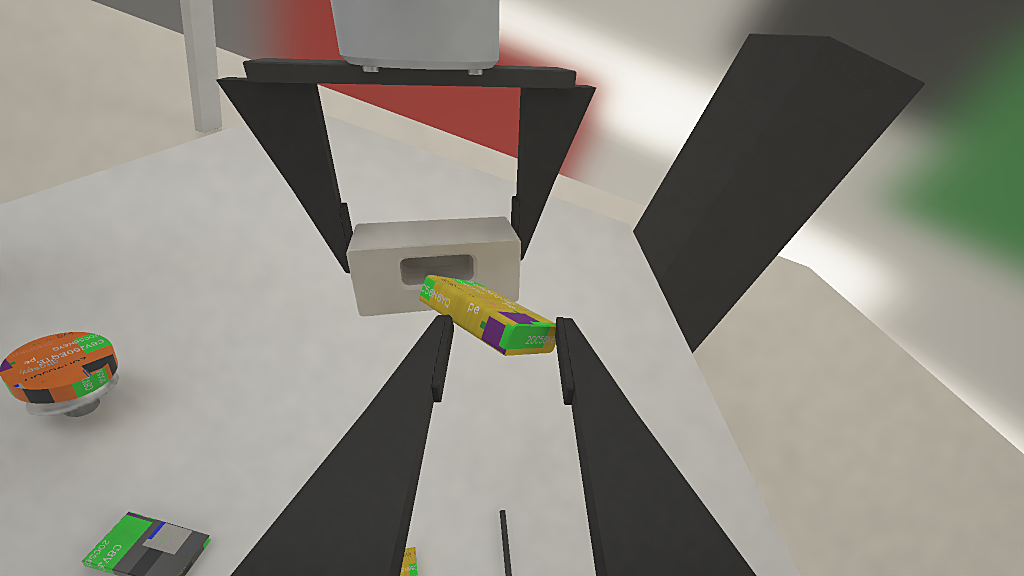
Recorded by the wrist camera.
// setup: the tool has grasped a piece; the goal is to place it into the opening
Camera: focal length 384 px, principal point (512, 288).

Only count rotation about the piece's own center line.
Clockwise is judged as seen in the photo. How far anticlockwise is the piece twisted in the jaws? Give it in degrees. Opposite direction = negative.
-27

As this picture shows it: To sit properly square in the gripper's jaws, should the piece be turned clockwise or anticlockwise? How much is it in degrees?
anticlockwise, 27°

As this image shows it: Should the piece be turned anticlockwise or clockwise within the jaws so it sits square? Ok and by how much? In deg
anticlockwise, 27°

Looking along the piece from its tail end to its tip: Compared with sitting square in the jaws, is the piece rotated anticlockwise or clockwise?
clockwise
